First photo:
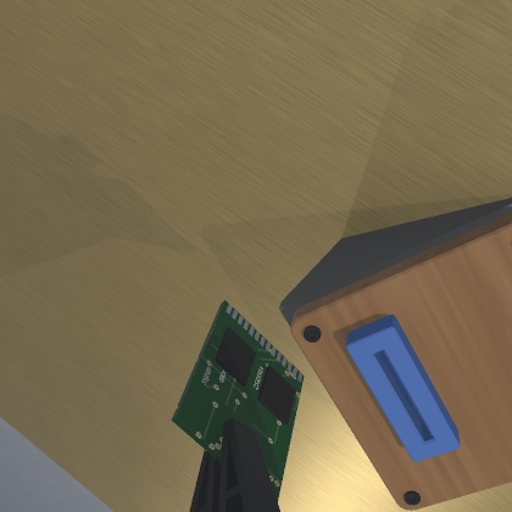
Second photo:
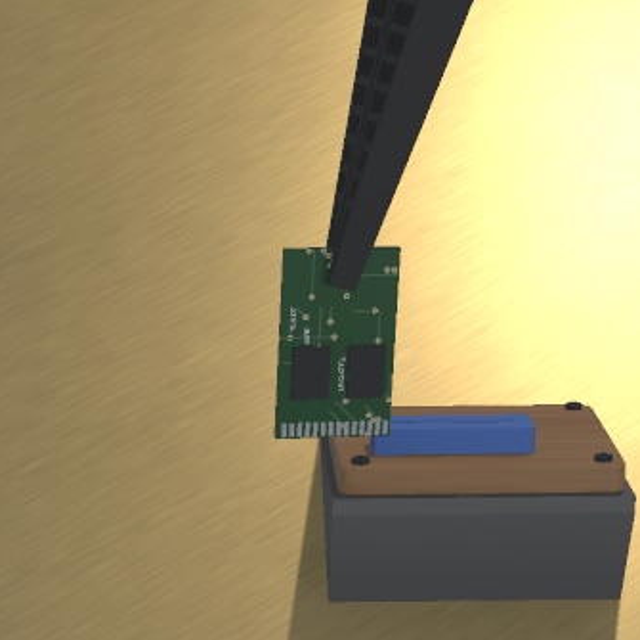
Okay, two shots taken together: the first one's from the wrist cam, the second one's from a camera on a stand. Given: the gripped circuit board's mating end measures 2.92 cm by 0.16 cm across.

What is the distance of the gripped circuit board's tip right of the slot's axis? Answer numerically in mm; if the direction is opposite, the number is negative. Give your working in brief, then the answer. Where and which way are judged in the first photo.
Leading end at (263, 339), slot at (404, 398)
Gap along the axis ≈ 2.1 mm
Pushed straight in, it lands at (264, 335)
Its miss has a component of 147.5 px left
Scale that way ≈ 3.9 px/mm
Offset = 147.5 / 3.9 = 37.8 mm
So: -37.8
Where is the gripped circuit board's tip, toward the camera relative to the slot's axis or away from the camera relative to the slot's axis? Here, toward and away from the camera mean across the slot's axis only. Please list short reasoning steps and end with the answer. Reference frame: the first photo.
The first photo: leading end at (263, 339), slot at (404, 398)
The second photo: leading end at (331, 436), slot at (452, 420)
Let g be the gap along the axis, d the offset away from the first photo's camera, and s the offset to the right in the first photo
s ≈ -37.8 mm
In the first photo it looks -14.3 mm out along the axis: 0.56 g + 0.81 d + 0.14 s = -14.3
In the second photo it looks -4.2 mm out along the axis: 0.97 g - 0.12 d + 0.2 s = -4.2
Solving: g = 1.9 mm, d = -12.5 mm
So: Toward
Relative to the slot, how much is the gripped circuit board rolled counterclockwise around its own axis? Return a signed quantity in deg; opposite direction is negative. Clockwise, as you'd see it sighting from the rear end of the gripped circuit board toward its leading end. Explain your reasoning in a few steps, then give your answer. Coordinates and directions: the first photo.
Across its leading end, its midline runs from (223, 301) to (302, 376)
Matched to the slot, that would run from (233, 294) to (291, 382)
So it's rolled about 13° counterclockwise
So: 13
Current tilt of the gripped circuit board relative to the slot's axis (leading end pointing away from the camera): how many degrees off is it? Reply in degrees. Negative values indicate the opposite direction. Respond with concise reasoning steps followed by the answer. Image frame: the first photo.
If it were straight, the gripped circuit board would be seen about 31° from end-on
It's seen about 34° from end-on
Its rear end leans 34 - 31 = 3° away from the camera, so its leading end points toward the camera
So: -3
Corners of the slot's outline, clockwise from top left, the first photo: (373, 355), (382, 351), (433, 440), (424, 443)
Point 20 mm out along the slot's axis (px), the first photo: (403, 446)
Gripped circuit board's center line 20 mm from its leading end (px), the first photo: (249, 386)
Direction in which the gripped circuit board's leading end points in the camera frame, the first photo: [0.20, -0.56, 0.81]
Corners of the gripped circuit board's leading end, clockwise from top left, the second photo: (274, 437), (387, 433), (389, 435), (275, 439)
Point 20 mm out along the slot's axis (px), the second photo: (454, 343)
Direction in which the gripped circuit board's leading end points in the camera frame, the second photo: [-0.03, 0.93, 0.36]
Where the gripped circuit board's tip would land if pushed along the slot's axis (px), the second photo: (331, 444)
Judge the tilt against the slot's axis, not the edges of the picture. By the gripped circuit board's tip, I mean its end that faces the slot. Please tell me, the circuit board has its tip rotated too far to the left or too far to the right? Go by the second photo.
Too far to the left.
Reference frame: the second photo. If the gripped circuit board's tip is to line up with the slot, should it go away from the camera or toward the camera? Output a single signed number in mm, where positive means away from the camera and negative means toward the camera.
26.0
